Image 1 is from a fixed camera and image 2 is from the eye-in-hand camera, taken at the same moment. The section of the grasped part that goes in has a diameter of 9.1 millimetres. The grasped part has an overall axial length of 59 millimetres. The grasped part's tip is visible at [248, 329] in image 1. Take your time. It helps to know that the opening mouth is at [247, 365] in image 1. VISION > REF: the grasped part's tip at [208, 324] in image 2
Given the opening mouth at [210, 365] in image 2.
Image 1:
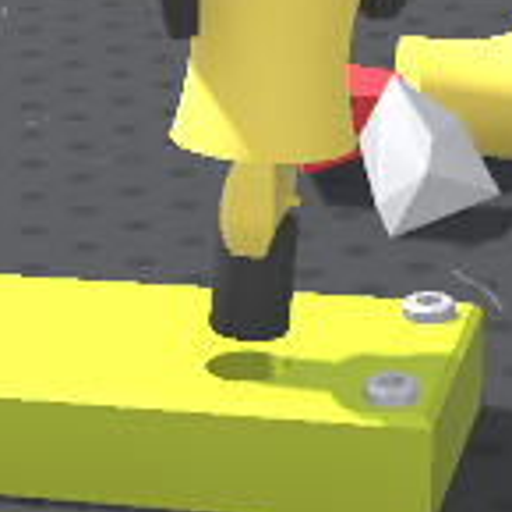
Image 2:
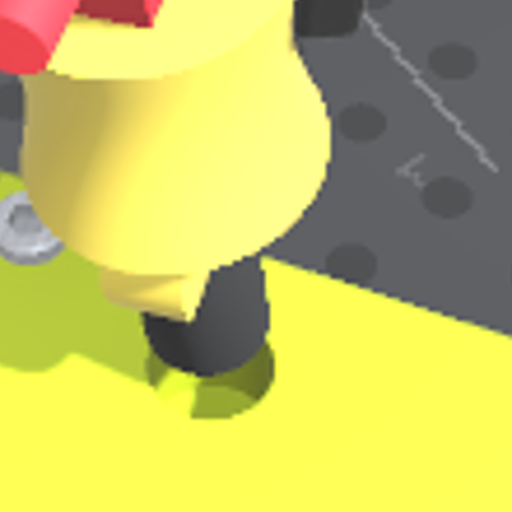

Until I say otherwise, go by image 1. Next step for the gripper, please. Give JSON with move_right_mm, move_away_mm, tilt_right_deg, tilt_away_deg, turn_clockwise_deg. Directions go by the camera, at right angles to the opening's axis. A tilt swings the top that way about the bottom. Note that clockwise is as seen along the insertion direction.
{"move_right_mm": -0.2, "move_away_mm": 0.4, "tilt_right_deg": -5, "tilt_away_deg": -3, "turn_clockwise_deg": 0}
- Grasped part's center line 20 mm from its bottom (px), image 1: [261, 154]
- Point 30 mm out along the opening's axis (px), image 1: [243, 106]
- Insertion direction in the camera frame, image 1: [0.06, 0.89, 0.45]
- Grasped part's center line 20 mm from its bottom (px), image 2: [176, 160]
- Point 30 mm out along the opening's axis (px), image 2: [207, 101]
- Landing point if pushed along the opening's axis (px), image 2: [208, 360]
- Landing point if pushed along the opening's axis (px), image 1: [249, 366]
